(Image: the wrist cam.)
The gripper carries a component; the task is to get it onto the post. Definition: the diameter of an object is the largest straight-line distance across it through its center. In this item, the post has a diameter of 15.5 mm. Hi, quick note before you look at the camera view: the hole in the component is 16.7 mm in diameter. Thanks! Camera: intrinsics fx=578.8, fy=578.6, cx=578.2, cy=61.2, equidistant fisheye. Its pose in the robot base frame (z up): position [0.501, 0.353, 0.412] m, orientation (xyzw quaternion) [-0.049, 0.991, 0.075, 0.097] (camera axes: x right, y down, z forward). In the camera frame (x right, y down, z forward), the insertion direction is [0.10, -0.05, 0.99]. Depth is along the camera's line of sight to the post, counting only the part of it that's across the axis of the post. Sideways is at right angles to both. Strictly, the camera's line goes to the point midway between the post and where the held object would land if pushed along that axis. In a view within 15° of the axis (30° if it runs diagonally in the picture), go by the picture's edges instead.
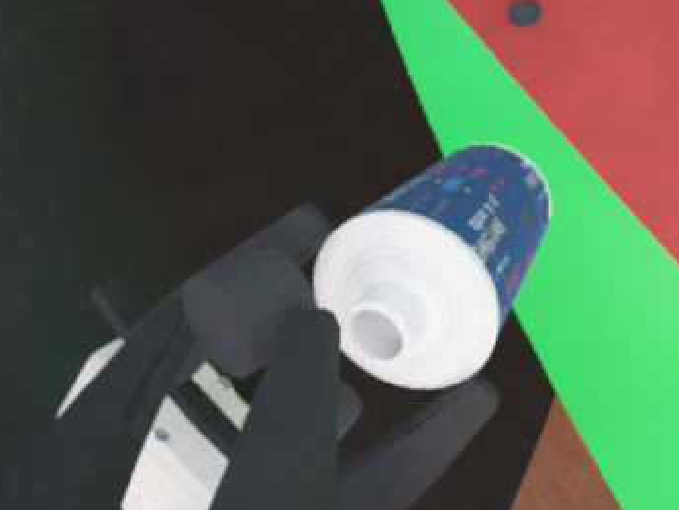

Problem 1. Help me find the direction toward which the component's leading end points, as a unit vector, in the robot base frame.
[-0.12, 0.06, -0.99]
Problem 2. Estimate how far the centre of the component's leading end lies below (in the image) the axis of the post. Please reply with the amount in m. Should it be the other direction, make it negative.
-0.0197
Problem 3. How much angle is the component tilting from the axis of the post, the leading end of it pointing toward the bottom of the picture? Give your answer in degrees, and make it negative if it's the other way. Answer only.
8
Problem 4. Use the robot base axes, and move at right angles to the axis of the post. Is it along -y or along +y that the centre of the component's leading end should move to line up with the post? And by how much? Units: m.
+y, 0.0057 m
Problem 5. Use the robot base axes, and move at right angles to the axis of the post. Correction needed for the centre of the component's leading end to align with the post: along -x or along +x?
-x
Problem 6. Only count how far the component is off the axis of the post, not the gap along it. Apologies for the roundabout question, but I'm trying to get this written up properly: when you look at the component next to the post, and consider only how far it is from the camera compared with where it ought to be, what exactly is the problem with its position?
It's too far from the camera
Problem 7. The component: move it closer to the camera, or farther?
Closer
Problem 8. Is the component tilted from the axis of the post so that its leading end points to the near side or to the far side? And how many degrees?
Near side, 10°
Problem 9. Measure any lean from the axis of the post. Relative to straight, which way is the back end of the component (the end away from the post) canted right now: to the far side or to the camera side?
Far side
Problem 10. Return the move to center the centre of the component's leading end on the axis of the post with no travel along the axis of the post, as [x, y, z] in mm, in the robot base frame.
[-21.2, 5.7, -1.4]
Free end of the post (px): x=375, y=335
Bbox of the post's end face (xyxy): [342, 303, 409, 366]
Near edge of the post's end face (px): x=397, y=317
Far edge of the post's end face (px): x=354, y=352
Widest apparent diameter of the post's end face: 74 px
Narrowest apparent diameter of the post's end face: 54 px
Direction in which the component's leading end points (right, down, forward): [0.31, -0.07, 0.95]
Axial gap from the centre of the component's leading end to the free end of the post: 0.0027 m
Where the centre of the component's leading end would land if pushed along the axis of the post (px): x=288, y=289
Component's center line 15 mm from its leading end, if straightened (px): x=241, y=323
